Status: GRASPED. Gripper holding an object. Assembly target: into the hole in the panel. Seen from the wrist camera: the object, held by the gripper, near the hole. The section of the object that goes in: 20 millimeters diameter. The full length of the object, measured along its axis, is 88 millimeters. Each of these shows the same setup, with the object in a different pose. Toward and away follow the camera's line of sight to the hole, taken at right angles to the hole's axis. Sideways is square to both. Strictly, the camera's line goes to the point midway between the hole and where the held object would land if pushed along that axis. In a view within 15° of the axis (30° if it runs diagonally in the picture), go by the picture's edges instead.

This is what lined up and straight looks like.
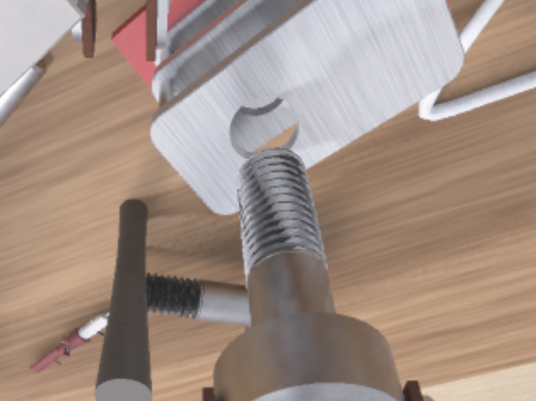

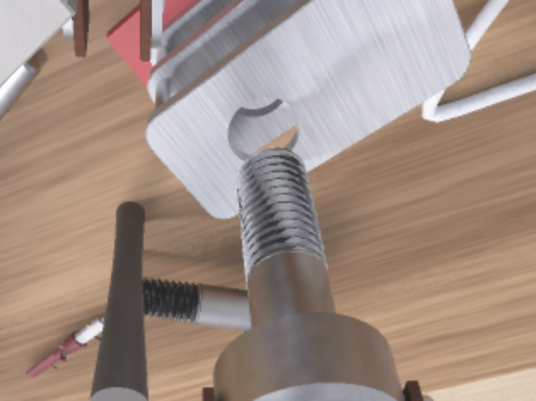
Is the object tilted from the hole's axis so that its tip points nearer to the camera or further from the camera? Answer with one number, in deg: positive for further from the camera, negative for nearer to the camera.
0

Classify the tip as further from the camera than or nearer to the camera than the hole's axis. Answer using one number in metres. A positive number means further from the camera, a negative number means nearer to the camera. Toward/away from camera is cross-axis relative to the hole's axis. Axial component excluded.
0.0030

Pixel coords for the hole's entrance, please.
(263, 132)

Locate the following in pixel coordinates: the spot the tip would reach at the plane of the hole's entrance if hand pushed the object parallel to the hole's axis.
(265, 141)

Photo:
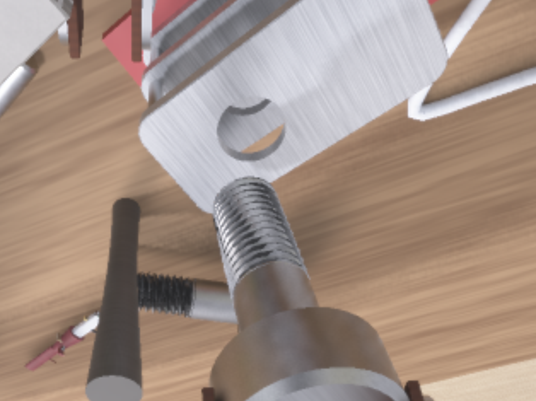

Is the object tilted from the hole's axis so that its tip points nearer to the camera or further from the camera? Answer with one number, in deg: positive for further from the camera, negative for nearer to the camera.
6

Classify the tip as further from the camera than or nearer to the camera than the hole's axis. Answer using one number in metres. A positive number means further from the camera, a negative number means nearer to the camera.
0.0071

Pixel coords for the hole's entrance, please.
(251, 130)

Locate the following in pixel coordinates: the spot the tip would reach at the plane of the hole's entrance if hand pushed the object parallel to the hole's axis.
(239, 153)

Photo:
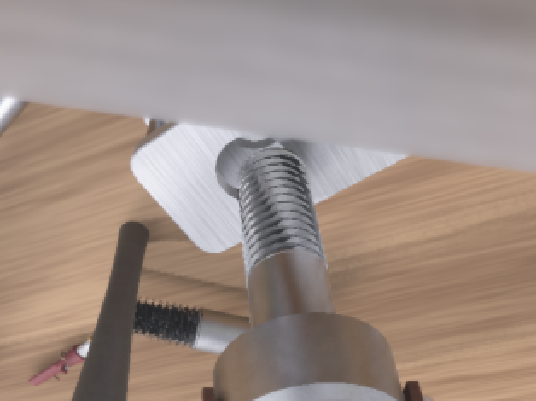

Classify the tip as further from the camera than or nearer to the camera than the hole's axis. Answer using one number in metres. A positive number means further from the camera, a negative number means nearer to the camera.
0.0019

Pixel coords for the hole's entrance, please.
(253, 169)

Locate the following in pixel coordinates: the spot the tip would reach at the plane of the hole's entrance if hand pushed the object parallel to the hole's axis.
(271, 175)

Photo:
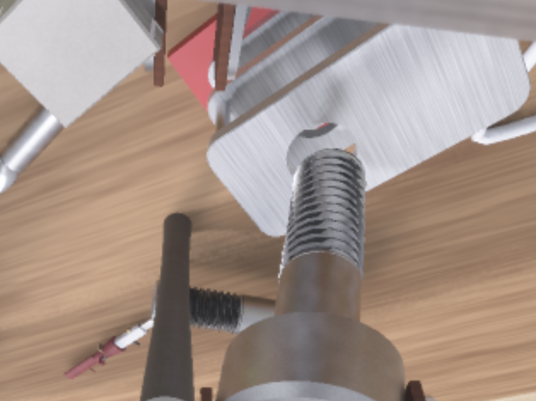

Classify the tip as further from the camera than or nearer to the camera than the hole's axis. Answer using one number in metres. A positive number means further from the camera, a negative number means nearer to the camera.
-0.0045

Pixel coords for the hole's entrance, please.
(321, 156)

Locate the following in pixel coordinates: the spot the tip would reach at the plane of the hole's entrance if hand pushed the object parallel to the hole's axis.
(323, 141)

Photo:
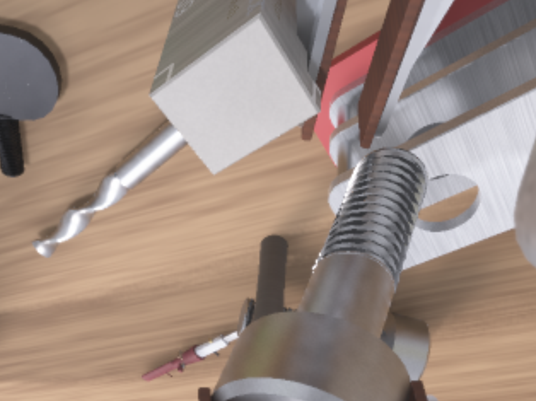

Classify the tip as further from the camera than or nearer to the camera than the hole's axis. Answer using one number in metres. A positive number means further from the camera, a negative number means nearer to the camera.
-0.0247

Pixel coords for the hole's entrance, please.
(443, 204)

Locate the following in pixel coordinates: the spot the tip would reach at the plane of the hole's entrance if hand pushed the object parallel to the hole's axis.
(388, 144)

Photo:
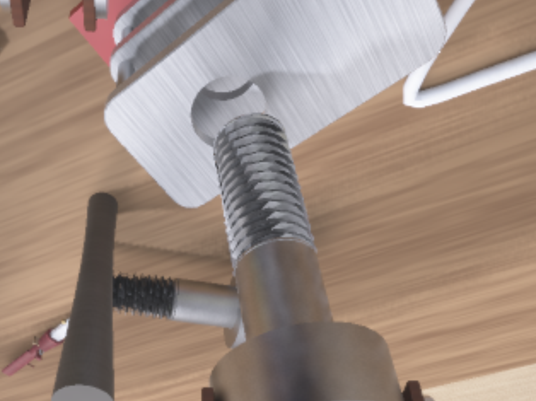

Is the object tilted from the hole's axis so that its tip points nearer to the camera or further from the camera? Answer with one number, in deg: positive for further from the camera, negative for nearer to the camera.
-9

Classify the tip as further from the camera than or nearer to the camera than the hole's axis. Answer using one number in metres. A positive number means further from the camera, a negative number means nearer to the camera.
0.0008

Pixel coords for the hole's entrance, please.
(228, 114)

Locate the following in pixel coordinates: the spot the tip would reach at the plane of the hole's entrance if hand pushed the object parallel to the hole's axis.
(245, 114)

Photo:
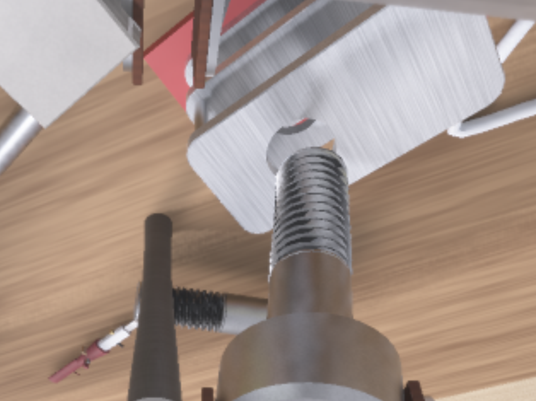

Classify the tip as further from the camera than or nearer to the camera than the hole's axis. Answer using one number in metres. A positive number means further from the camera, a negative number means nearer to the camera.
-0.0041

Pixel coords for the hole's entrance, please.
(301, 152)

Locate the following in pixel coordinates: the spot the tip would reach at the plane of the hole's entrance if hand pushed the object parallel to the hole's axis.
(303, 138)
